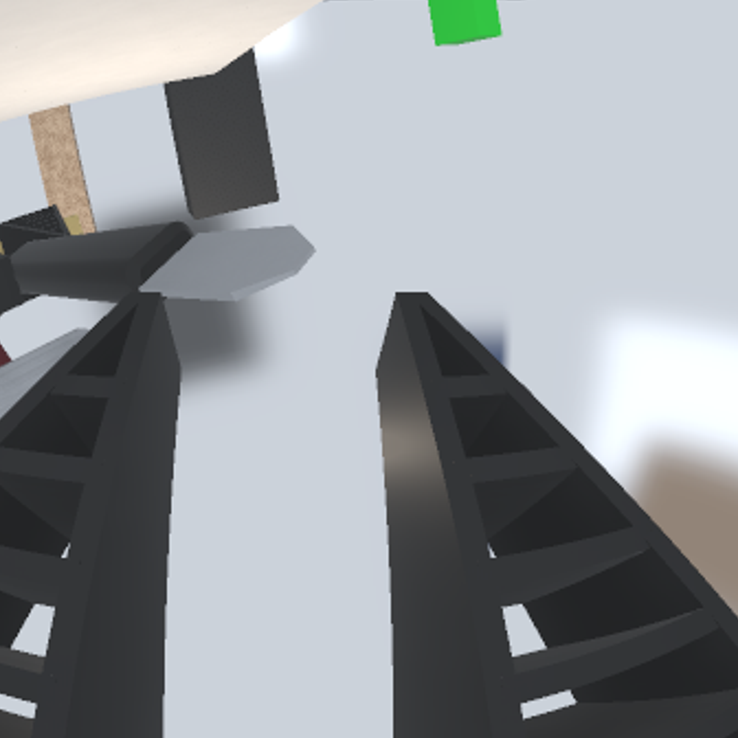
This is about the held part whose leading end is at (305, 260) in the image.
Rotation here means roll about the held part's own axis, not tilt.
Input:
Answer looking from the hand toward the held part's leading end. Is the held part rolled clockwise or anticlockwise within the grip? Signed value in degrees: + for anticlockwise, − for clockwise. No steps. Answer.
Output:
-18
